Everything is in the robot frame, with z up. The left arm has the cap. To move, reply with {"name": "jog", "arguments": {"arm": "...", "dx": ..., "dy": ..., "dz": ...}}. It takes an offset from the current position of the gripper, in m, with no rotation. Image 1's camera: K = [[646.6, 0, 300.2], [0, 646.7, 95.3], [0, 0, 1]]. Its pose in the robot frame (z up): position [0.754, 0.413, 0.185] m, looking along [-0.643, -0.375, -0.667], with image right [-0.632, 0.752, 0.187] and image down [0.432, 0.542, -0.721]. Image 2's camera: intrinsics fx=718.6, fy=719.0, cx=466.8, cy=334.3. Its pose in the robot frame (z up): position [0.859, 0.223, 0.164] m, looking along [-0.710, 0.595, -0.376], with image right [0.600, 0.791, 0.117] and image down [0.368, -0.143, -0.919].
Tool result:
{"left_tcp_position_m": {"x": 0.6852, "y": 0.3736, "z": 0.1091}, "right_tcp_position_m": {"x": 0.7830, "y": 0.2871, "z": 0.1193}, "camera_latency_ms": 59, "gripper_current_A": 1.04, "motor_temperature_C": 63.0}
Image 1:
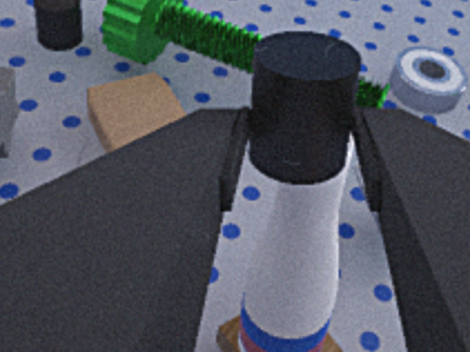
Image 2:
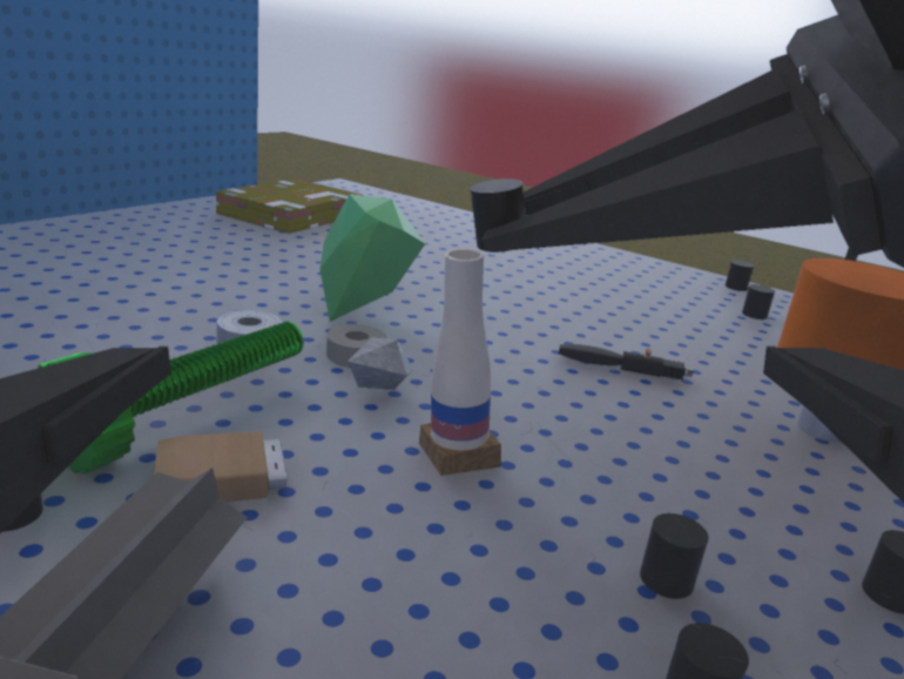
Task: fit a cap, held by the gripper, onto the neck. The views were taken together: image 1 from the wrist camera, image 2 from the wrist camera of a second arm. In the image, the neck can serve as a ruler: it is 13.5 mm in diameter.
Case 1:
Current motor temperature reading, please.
63.0 C
